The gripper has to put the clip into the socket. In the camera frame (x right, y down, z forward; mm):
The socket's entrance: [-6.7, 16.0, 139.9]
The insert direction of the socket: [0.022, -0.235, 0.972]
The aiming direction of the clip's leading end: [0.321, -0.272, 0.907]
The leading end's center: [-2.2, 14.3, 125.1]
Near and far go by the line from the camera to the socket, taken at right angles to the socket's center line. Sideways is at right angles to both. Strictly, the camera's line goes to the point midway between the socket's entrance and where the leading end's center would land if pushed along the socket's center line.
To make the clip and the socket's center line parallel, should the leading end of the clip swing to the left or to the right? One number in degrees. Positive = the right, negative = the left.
-17
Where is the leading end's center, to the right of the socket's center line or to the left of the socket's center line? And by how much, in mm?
right, 3.9 mm
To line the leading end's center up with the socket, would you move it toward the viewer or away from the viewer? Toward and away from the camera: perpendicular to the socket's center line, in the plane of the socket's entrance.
away
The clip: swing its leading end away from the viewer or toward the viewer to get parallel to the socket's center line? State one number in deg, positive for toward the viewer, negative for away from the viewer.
-6
